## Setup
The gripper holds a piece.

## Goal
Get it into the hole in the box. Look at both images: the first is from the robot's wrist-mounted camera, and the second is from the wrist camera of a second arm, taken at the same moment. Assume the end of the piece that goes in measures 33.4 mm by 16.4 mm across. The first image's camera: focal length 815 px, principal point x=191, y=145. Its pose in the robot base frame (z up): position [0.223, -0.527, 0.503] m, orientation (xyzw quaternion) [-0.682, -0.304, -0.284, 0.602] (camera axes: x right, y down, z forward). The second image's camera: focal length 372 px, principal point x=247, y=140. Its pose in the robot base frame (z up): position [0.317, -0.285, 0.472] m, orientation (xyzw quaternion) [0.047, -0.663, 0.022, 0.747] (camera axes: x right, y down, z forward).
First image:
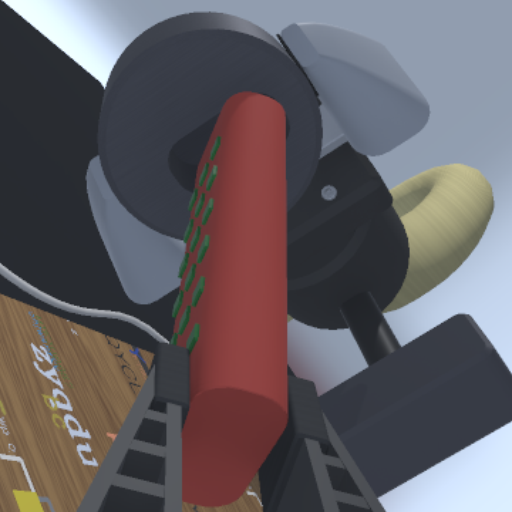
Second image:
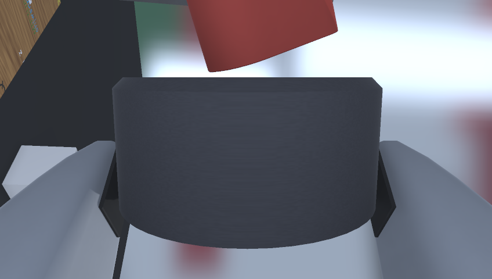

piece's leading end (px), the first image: x=240, y=146
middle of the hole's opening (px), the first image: x=228, y=144
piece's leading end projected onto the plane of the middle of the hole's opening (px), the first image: x=237, y=138
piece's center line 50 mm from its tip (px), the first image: x=230, y=279
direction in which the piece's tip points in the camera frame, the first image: [0.09, -0.56, 0.82]
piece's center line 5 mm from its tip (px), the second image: x=270, y=28
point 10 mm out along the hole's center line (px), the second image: x=263, y=32
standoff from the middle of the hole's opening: 6 mm
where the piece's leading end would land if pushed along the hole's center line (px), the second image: x=275, y=77

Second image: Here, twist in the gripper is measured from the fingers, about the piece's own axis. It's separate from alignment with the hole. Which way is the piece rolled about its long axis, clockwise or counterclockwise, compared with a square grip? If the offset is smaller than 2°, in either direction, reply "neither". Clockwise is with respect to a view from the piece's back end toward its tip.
clockwise

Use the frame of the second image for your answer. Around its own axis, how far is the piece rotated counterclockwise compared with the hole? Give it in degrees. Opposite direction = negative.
37
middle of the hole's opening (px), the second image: x=263, y=77

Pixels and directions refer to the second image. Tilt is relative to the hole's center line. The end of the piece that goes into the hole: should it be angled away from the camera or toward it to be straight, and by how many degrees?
Toward the camera, 9°

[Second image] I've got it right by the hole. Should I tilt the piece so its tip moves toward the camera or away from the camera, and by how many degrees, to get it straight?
Tip toward the camera, 9°

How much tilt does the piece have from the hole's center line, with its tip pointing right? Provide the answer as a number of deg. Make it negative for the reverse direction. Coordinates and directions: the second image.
15
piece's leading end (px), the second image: x=275, y=50

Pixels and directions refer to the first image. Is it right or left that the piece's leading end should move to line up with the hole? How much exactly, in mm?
left, 3 mm

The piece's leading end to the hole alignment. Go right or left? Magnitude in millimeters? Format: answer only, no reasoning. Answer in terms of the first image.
left, 3 mm
